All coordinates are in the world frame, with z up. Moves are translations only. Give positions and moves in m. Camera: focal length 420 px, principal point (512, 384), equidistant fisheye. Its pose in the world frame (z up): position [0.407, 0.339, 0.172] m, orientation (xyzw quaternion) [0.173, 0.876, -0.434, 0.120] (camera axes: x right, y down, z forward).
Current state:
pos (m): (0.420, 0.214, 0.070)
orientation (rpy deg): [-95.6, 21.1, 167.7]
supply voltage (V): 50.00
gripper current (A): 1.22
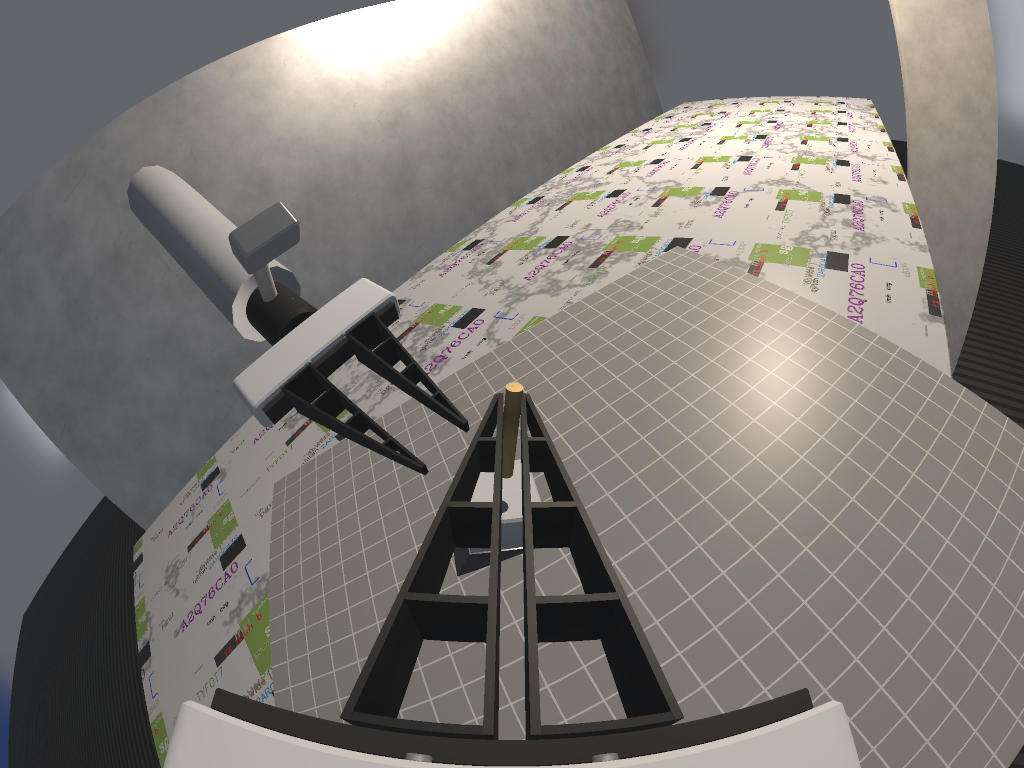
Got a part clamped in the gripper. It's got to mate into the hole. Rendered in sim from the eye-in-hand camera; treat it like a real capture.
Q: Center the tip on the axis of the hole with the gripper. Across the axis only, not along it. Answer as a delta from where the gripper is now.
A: (0.000, -0.002, 0.000)
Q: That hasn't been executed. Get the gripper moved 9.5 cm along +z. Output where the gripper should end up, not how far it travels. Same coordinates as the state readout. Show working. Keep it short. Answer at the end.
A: Now at (0.420, 0.214, 0.070)
Move by (0.000, 0.000, 0.095)
x: 0.420 + 0.000 = 0.420
y: 0.214 + 0.000 = 0.214
z: 0.070 + 0.095 = 0.165
=> (0.420, 0.214, 0.165)
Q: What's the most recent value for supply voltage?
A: 50.00 V
